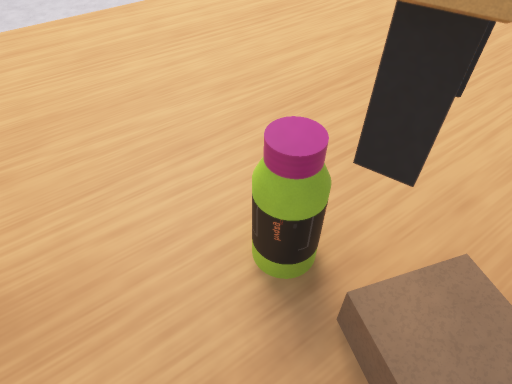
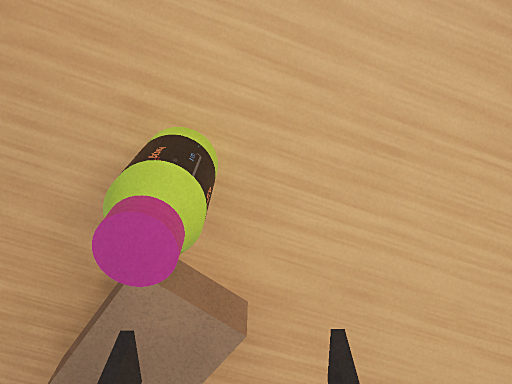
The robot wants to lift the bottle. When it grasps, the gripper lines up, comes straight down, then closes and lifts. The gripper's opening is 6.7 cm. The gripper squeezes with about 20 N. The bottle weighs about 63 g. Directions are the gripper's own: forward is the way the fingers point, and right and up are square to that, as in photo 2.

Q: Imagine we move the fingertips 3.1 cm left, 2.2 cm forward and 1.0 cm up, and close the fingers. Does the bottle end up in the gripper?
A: No

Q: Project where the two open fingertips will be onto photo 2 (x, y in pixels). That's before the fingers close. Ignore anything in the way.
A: (72, 293) and (242, 291)

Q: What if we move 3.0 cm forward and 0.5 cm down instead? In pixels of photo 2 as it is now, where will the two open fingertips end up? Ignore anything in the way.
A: (158, 311) and (316, 310)

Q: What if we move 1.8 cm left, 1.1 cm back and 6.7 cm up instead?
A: (31, 194) and (279, 191)

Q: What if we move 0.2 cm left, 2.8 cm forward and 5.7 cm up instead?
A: (134, 175) and (318, 173)

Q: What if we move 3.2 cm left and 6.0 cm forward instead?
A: (105, 263) and (243, 262)

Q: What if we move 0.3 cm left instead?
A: (129, 354) and (318, 352)
